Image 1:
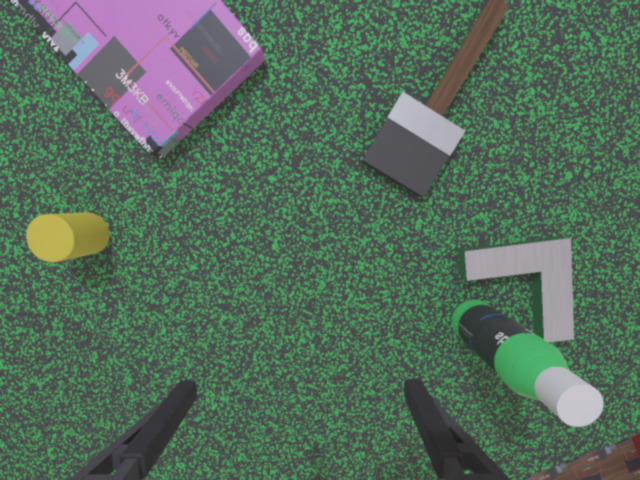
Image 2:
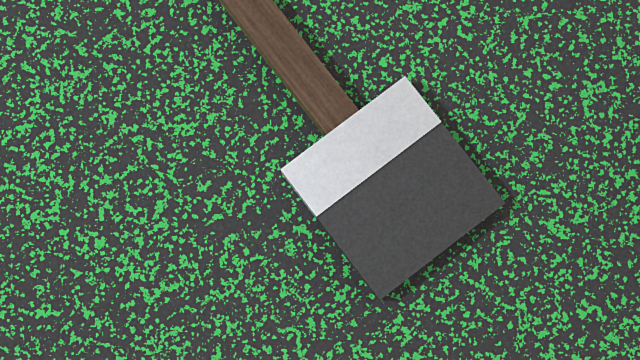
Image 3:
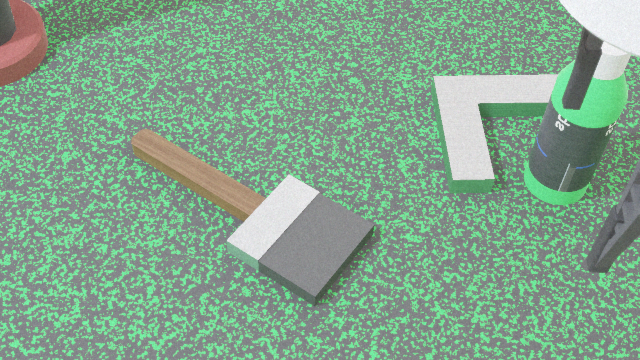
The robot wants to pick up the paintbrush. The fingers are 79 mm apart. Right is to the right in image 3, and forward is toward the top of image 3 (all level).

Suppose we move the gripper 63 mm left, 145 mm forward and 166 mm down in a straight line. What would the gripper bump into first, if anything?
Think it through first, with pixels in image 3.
Path of the gripper's tip: [582, 179] to [380, 161]
Height above the table: 203 mm to 37 mm
Nothing is in the way.
Answer: Nothing
